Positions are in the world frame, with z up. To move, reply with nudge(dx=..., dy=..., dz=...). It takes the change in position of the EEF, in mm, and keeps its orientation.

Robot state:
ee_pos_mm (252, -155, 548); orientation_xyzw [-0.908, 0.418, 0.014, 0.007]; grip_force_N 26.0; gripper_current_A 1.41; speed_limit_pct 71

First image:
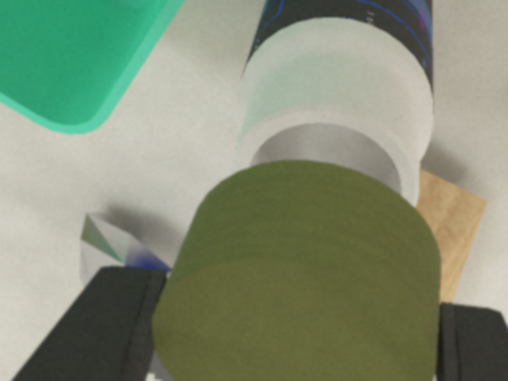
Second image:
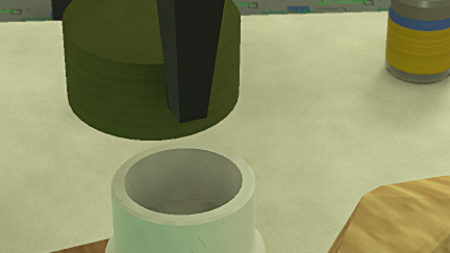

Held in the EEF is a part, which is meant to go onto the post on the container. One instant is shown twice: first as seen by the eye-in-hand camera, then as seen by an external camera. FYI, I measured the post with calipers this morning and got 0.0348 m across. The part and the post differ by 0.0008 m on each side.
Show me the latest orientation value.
[-0.908, 0.418, 0.014, 0.007]

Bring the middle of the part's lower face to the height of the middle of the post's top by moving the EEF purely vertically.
nudge(dx=0, dy=0, dz=-26)
